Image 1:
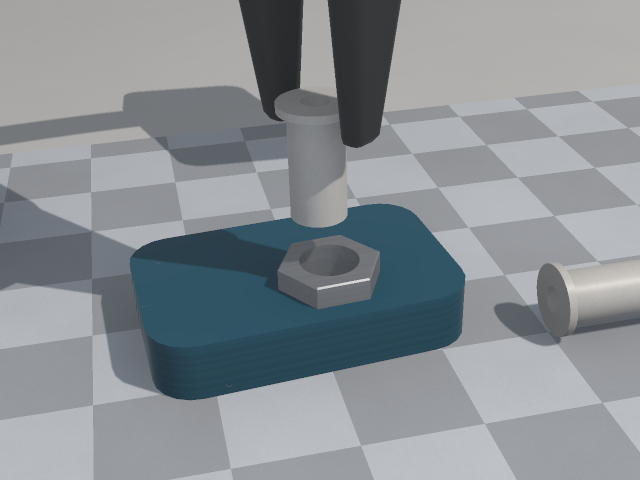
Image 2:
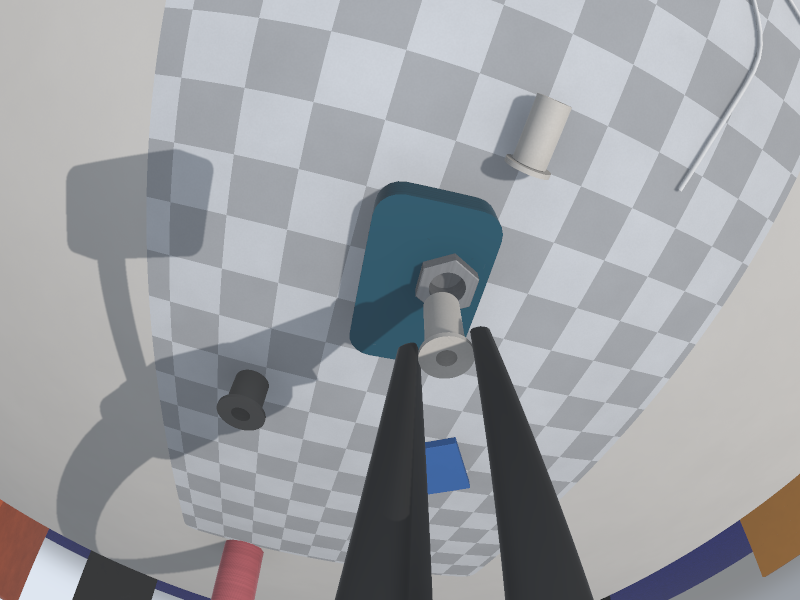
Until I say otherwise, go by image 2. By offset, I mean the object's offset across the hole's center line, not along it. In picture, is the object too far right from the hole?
No
